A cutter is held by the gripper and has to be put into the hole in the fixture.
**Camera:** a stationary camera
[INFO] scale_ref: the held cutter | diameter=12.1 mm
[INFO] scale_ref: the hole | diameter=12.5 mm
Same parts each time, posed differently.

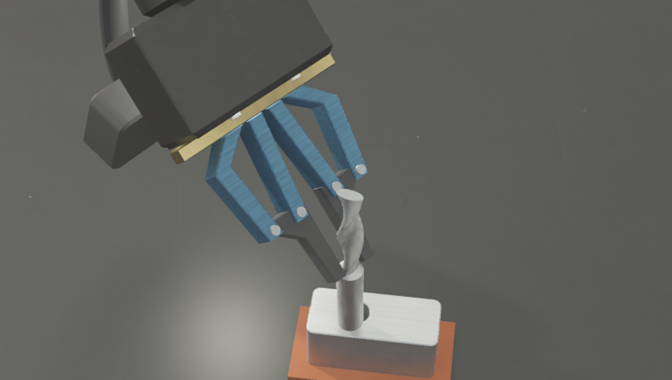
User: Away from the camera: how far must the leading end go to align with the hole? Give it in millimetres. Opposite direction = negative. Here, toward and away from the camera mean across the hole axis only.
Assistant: 8.6
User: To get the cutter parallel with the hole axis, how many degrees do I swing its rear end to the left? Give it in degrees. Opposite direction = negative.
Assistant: -1
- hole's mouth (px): (356, 311)

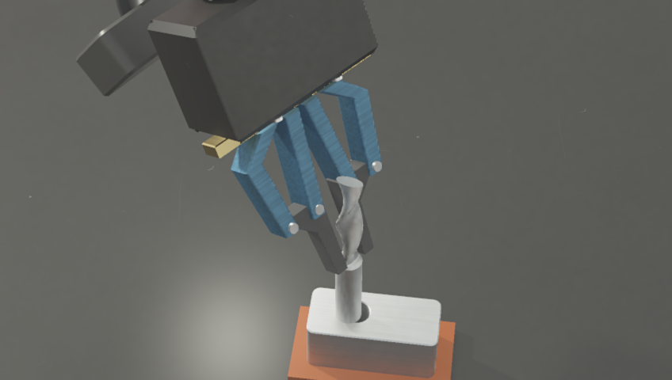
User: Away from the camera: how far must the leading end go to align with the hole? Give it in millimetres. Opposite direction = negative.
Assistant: 3.8
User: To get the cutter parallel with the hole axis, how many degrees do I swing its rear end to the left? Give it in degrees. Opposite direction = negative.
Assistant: -1
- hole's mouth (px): (356, 311)

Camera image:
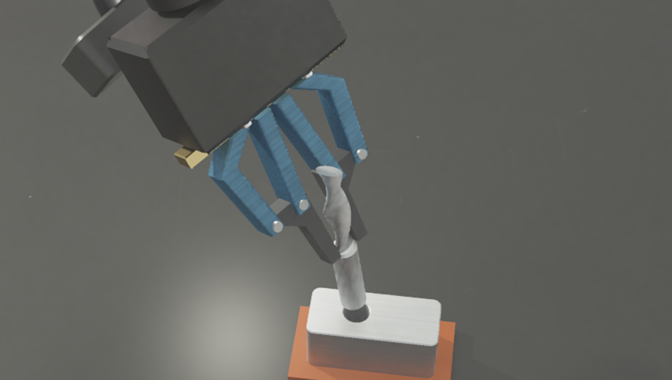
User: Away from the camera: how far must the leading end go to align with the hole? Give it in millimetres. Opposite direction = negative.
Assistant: 0.4
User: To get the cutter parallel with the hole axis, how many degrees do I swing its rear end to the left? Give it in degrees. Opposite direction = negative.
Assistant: -8
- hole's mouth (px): (356, 311)

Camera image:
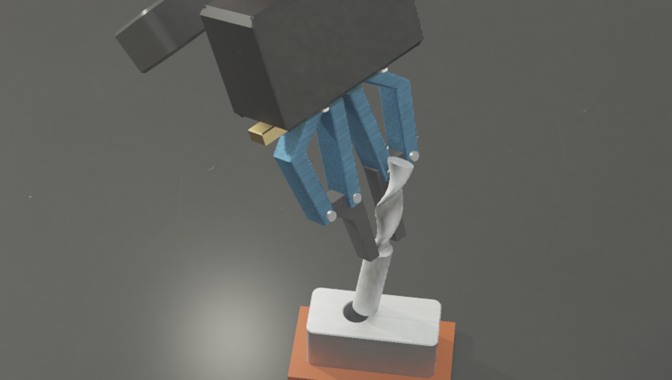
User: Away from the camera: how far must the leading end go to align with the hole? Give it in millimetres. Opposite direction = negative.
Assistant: -1.0
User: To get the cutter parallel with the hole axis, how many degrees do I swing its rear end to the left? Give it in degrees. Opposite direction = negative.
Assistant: 8
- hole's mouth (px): (356, 311)

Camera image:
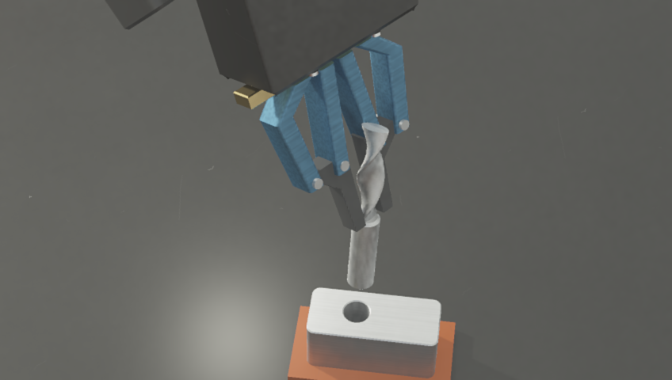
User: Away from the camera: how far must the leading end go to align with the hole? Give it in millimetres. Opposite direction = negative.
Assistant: 1.0
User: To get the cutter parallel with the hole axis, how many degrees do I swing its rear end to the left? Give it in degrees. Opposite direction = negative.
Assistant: 3
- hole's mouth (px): (356, 311)
